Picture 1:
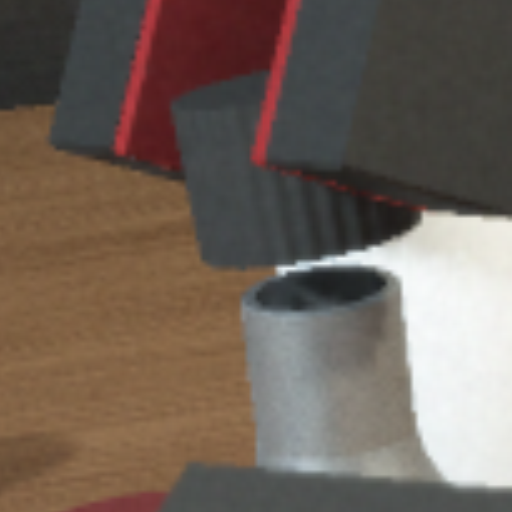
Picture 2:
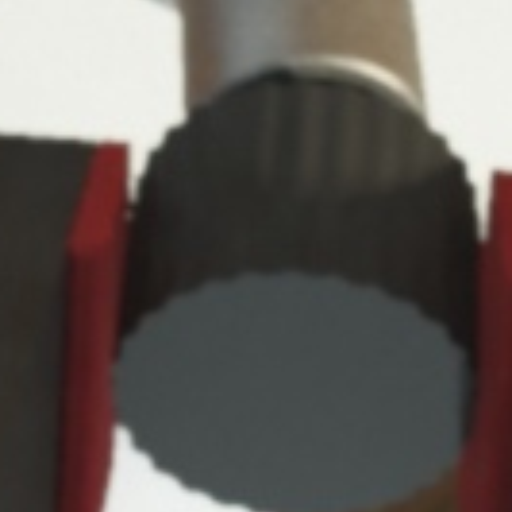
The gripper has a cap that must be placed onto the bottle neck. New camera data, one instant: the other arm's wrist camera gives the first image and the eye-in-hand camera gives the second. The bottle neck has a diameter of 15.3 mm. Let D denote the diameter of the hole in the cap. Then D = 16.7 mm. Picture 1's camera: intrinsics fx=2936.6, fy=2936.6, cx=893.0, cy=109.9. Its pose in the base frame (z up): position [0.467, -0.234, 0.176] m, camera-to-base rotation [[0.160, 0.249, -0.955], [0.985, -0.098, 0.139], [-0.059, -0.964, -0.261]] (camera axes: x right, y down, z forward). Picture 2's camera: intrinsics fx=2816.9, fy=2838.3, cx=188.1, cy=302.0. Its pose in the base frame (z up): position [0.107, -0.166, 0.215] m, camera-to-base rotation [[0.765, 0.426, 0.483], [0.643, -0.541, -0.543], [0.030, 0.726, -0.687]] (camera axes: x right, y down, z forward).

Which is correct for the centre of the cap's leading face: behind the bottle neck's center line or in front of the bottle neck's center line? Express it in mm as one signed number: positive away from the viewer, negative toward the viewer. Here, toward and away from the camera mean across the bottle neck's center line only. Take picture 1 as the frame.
0.3
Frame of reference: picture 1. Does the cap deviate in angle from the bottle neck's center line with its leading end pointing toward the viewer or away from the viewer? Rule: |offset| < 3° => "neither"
Toward
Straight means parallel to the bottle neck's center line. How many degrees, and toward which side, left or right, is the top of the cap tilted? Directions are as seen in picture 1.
4 degrees, left
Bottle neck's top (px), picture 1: (320, 288)
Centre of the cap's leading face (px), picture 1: (311, 238)
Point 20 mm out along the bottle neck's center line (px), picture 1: (297, 87)
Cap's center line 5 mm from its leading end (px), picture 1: (302, 188)
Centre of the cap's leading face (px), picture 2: (306, 211)
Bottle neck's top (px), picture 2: (308, 153)
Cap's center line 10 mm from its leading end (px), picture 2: (298, 333)
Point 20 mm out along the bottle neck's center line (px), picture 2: (329, 399)
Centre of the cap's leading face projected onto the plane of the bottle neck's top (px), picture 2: (301, 154)
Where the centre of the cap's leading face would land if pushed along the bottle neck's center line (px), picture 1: (317, 287)
